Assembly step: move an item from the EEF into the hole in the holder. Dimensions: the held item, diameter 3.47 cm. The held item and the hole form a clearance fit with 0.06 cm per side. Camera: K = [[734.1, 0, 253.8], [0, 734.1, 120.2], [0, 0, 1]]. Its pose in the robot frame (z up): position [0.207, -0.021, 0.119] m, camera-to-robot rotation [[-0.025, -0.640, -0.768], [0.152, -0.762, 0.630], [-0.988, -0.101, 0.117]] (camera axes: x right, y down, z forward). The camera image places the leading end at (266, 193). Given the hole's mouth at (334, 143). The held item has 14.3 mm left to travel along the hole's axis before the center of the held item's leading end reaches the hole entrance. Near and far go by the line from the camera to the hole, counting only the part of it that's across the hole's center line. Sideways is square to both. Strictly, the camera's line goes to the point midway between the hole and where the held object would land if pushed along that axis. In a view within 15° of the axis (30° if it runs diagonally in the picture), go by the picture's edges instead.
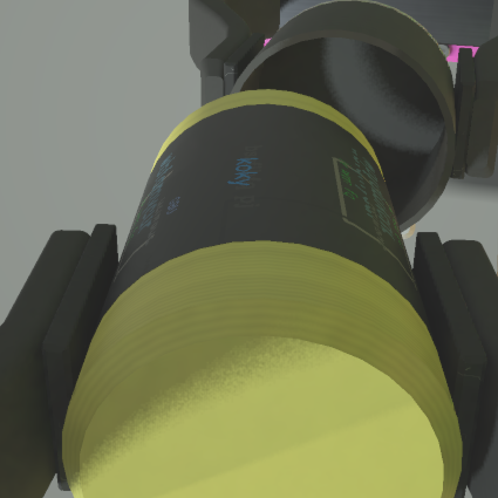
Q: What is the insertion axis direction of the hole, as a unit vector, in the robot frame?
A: [-0.47, 0.88, -0.10]
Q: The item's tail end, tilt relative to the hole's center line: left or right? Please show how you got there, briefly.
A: Leading end at (266, 193)
50 mm back along its center line: (260, 461)
If it were straight, that would be at (139, 444)
The difference has a component of 118.1 px right
At about 11.44 px/mm, that's 118.1 / 11.44 = 10.3 mm
Its tail end leans asin(10.3 / 50) = 12° that way, so its leading end points left
=> right
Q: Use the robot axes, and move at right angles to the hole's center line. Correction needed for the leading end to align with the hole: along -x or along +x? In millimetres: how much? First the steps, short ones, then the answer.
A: Move right ≈ 6.6 mm, along [-0.21, -0.22, -0.95]
Move to the far side ≈ -5.6 mm, along [-0.86, -0.43, 0.29]
x: 6.6 × -0.21 + -5.6 × -0.86 = 3.4 mm
=> +x, 3.4 mm
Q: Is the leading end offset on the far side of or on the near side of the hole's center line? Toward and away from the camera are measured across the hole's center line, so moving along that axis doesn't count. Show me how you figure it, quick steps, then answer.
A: Leading end at (266, 193), hole at (334, 143)
Gap along the axis ≈ 14.3 mm
Pushed straight in, it lands at (285, 155)
Its miss has a component of 30.4 px to the far side
Scale that way ≈ 5.45 px/mm
Offset = 30.4 / 5.45 = 5.6 mm
=> far side
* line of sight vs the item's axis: 28°
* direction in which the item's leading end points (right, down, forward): [0.03, -0.38, 0.93]
